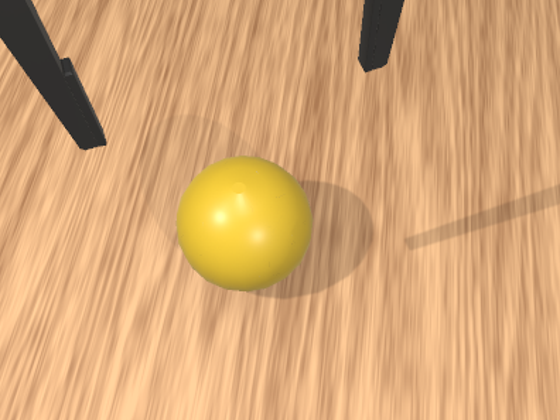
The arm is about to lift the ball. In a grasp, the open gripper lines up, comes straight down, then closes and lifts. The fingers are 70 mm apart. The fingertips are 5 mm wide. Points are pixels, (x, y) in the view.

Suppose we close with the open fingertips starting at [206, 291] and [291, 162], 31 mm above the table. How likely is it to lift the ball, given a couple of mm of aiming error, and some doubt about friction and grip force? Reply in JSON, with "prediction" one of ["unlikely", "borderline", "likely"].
{"prediction": "likely"}
